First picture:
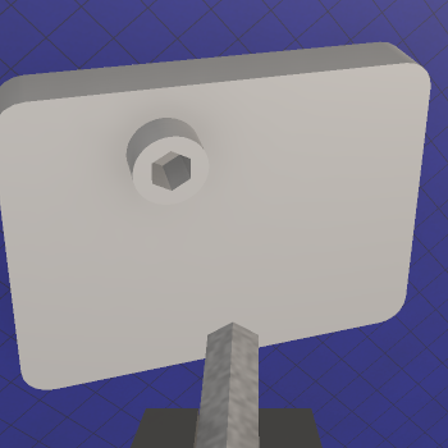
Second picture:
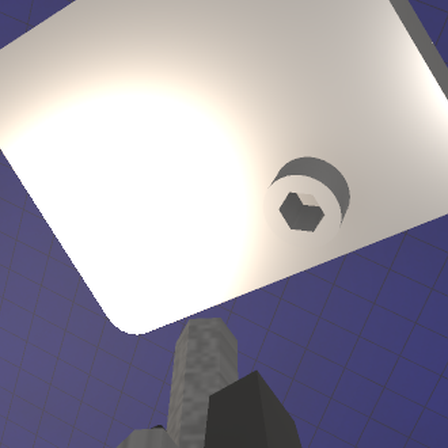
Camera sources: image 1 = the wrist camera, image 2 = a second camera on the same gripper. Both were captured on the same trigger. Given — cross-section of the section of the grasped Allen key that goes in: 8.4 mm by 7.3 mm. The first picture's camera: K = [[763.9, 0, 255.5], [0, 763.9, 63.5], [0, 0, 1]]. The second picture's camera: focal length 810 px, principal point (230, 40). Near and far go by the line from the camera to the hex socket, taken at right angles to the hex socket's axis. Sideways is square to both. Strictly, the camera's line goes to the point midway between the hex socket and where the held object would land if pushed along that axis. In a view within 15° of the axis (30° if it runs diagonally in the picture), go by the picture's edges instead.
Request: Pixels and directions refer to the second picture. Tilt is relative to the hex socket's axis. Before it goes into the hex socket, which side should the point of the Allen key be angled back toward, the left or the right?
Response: It should be angled back toward the right.

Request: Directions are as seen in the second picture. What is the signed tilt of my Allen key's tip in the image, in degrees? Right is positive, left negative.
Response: -16°

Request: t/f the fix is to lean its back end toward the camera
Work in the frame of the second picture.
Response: false

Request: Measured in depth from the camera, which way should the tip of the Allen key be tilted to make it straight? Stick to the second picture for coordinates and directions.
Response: Toward the camera

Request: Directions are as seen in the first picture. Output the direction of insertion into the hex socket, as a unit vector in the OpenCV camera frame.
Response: [-0.29, -0.37, 0.88]

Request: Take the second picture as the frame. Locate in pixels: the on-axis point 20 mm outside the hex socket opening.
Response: (272, 268)

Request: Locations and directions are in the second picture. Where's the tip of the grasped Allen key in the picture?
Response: (206, 339)

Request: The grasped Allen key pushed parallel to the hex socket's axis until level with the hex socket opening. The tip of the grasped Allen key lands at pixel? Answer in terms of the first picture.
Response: (173, 188)

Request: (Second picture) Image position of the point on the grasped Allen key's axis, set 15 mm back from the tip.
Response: (203, 415)

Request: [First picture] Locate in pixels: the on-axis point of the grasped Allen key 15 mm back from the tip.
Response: (229, 417)

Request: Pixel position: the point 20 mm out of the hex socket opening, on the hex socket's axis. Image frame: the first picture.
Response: (194, 228)

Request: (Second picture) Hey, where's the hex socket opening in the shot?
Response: (301, 212)

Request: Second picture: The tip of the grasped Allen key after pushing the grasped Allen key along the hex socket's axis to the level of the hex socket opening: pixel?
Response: (289, 194)

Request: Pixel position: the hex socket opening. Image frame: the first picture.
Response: (171, 171)

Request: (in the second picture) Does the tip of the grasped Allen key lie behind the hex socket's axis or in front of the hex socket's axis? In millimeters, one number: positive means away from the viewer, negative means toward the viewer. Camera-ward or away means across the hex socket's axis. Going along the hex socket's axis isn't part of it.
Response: -1.9

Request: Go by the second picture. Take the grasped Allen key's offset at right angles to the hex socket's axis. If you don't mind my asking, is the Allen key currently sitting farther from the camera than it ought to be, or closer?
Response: closer

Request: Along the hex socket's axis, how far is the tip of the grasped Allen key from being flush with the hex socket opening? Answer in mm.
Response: 44.5 mm

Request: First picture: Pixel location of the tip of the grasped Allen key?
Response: (233, 345)
